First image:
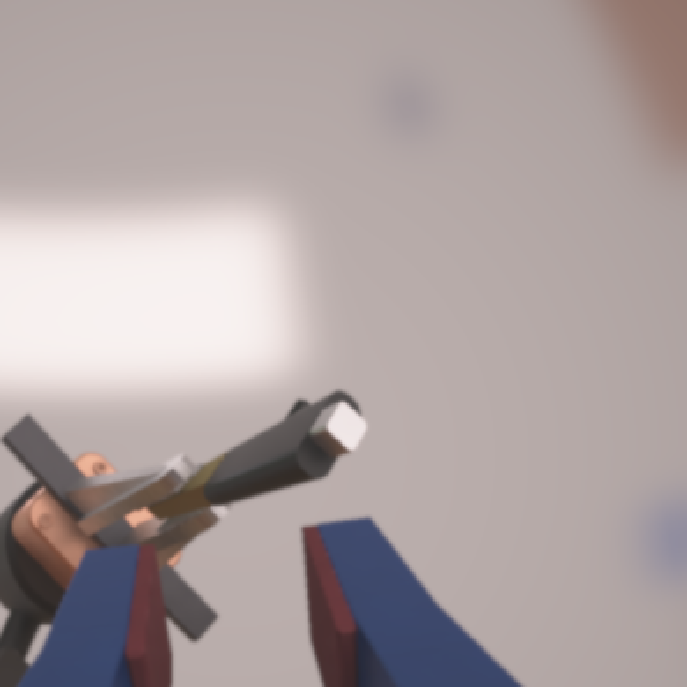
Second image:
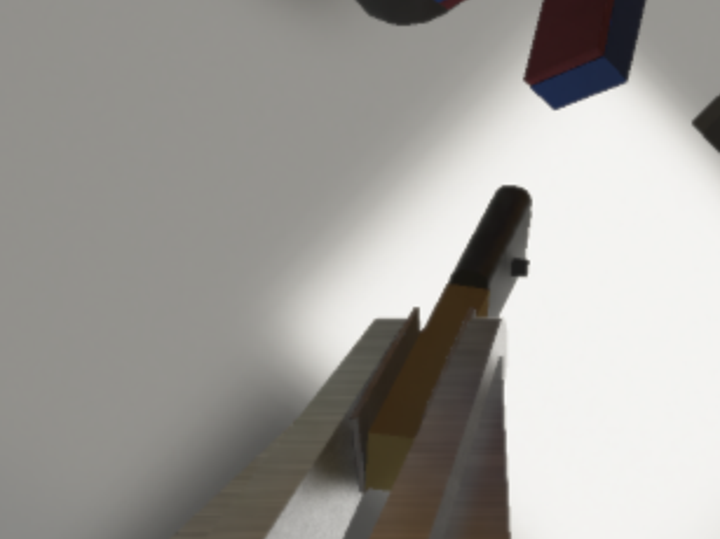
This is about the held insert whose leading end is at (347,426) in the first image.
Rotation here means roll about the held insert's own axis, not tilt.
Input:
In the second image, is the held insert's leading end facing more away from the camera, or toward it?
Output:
Away

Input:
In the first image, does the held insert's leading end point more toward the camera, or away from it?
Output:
Toward

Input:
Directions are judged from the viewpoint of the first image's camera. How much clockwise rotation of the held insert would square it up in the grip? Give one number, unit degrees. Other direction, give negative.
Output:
8
